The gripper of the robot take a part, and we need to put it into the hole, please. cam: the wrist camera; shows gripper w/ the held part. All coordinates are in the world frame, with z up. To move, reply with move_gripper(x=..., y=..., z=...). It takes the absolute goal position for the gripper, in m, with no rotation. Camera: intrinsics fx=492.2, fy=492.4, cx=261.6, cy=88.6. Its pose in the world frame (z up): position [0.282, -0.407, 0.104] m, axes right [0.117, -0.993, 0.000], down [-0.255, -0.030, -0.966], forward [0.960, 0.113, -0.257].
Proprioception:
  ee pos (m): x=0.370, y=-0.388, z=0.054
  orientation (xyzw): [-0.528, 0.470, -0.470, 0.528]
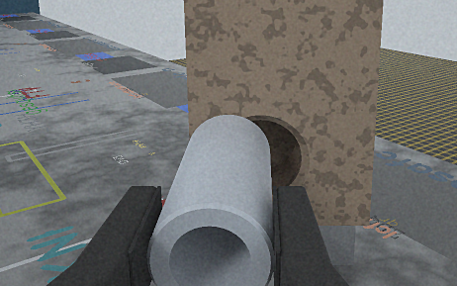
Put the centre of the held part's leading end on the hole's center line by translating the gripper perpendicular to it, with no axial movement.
move_gripper(x=0.371, y=-0.396, z=0.052)
